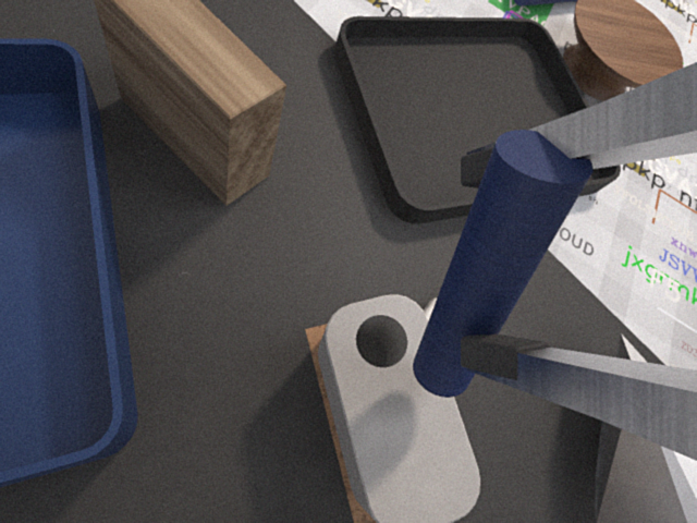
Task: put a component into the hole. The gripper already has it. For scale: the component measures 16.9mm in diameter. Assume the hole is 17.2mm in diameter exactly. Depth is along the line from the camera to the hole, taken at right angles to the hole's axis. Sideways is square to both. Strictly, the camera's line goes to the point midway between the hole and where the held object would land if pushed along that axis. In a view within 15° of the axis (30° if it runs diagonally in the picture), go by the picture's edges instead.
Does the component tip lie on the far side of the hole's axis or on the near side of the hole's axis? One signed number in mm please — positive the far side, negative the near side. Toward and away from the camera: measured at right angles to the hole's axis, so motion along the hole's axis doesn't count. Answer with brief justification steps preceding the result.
Tip at [441, 370], hole at [381, 340]
Gap along the axis ≈ 14.9 mm
Pushed straight in, it lands at [426, 375]
Its miss has a component of 20.7 px to the far side
Scale that way ≈ 2.98 px/mm
Offset = 20.7 / 2.98 = 6.9 mm
Answer: +6.9

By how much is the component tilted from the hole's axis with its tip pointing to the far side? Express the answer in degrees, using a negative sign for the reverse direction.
-12

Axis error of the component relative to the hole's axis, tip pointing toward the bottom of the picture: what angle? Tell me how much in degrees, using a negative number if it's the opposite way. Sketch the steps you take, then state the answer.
Tip at [441, 370]
50 mm back along its center line: [500, 246]
If it were straight, that would be at [527, 338]
The difference has a component of 94.0 px toward the top of the picture
At about 5.2 px/mm, that's 94.0 / 5.2 = 18.1 mm
Its rear end leans asin(18.1 / 50) = 21° that way, so its tip points toward the bottom of the picture
Answer: +21

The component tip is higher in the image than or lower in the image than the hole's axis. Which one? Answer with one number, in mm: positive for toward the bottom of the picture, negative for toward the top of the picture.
+16.6
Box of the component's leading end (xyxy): [412, 346, 470, 397]
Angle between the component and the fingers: 49°
